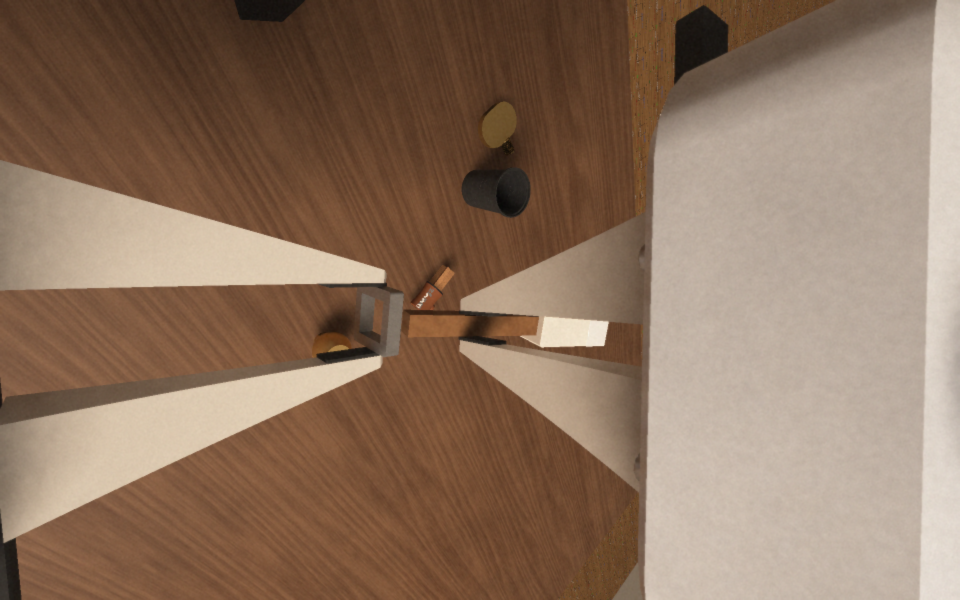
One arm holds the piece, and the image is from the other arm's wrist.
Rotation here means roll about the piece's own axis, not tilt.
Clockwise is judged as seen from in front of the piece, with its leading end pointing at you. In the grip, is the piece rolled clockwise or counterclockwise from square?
counterclockwise
